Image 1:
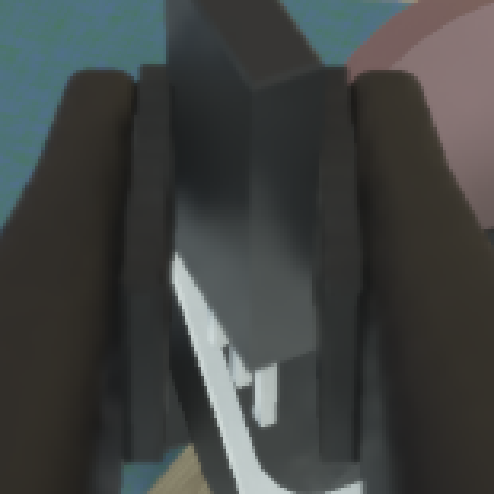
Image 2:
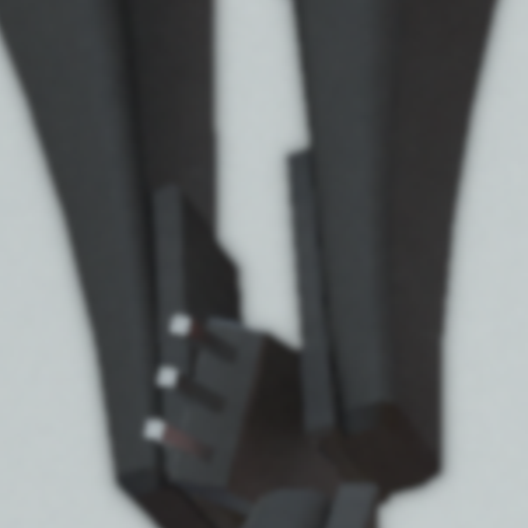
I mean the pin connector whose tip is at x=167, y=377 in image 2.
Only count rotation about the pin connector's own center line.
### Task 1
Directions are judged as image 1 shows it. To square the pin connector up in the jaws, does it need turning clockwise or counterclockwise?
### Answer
clockwise
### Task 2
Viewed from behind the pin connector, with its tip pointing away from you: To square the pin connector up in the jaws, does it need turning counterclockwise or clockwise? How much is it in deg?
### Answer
clockwise, 26°
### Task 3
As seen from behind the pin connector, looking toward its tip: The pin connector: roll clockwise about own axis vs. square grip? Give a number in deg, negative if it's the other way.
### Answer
-26
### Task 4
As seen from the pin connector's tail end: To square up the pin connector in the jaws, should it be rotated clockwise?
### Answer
yes
